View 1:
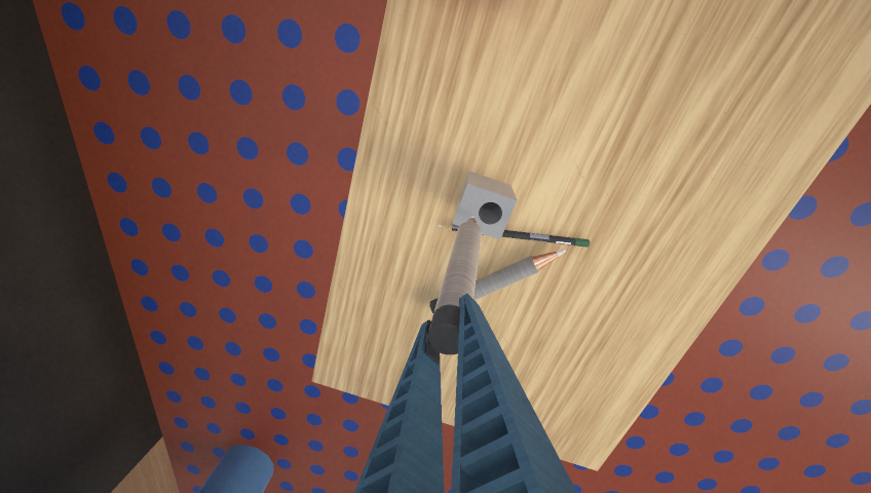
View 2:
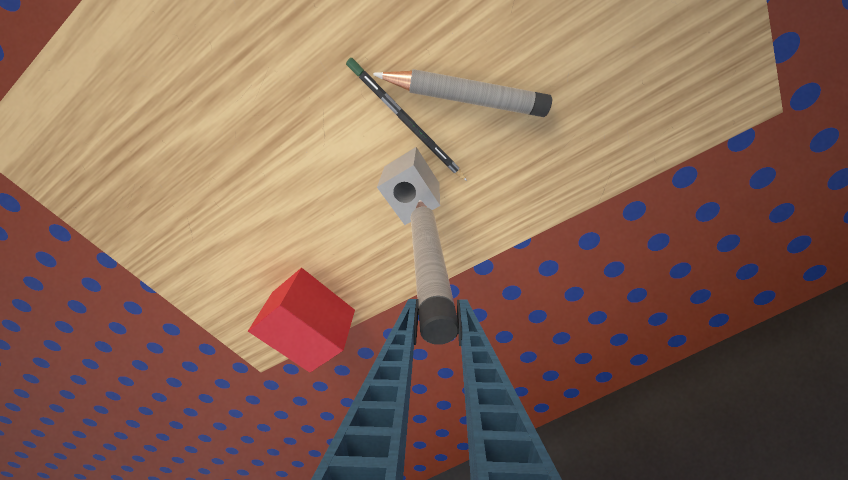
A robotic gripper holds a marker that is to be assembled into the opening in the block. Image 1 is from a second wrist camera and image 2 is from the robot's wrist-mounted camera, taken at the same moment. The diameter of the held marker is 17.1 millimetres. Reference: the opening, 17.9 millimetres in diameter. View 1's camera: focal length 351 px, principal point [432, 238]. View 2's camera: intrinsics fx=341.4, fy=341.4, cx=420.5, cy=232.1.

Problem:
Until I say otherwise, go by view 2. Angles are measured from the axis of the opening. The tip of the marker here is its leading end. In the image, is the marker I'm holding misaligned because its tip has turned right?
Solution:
No

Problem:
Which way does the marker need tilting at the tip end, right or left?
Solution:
Right

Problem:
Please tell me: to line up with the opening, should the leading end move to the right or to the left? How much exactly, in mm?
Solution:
Left, 12.7 mm

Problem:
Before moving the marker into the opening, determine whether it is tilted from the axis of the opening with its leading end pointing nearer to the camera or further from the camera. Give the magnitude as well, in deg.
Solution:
Further, 1.2°

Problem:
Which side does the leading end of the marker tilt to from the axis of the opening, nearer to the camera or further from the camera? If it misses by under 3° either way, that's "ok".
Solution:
ok

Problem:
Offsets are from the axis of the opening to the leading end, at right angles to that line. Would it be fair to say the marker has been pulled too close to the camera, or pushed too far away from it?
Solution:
pushed
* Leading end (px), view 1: [472, 217]
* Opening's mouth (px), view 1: [490, 213]
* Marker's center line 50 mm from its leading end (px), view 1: [466, 246]
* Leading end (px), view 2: [420, 200]
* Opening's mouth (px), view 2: [404, 192]
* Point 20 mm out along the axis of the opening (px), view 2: [402, 203]
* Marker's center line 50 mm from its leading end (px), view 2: [424, 231]
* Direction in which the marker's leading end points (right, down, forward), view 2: [-0.06, -0.49, 0.87]
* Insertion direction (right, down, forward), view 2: [0.03, -0.50, 0.87]
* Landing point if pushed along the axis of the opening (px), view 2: [420, 200]
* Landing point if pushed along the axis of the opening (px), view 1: [472, 216]

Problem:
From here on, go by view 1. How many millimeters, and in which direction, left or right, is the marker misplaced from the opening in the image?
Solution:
13.4 mm, left

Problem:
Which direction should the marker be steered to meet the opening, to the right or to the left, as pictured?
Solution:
It should be steered to the right.
